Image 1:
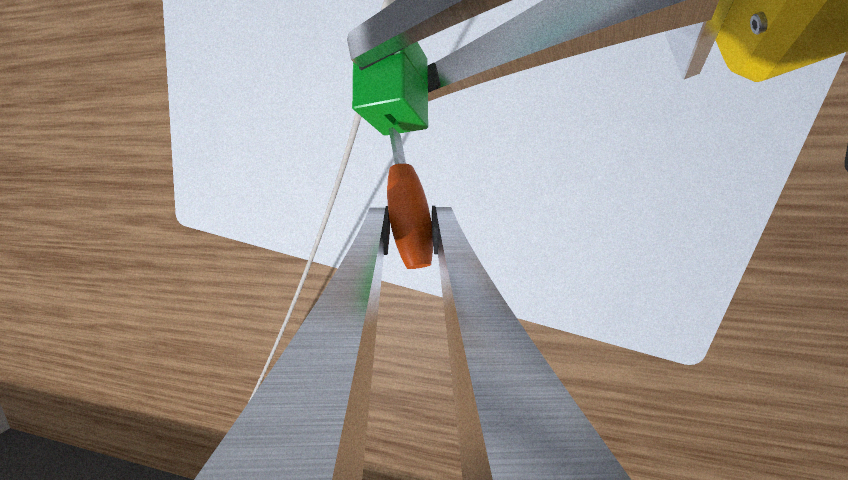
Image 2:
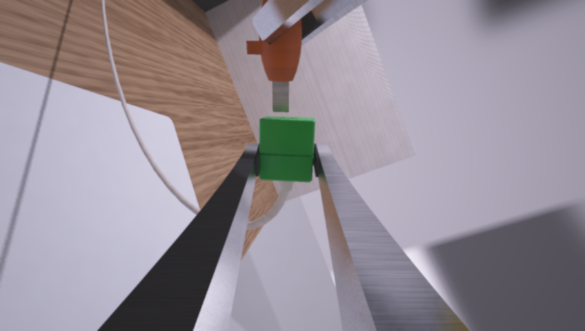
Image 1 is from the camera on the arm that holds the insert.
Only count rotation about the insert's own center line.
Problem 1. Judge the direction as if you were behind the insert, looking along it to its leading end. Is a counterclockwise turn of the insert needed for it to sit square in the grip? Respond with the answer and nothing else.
No

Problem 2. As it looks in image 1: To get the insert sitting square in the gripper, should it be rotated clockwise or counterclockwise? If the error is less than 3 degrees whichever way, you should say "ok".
Clockwise

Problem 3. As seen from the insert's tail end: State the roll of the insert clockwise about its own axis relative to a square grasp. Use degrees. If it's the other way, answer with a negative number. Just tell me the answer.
-21

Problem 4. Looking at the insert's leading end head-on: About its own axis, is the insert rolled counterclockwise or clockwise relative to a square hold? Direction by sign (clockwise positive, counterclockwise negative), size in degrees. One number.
21
